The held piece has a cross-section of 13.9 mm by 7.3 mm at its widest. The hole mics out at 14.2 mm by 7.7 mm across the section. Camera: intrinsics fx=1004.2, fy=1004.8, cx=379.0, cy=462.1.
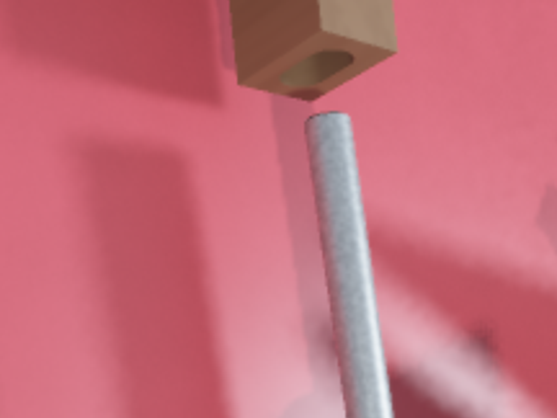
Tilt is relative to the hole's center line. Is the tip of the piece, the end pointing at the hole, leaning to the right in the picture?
No

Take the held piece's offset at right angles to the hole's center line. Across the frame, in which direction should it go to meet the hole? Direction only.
left

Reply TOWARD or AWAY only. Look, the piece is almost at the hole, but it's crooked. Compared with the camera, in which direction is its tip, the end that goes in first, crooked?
TOWARD

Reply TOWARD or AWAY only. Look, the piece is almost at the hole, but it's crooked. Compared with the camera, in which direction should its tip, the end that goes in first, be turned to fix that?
AWAY

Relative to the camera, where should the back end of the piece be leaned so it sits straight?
Toward the camera
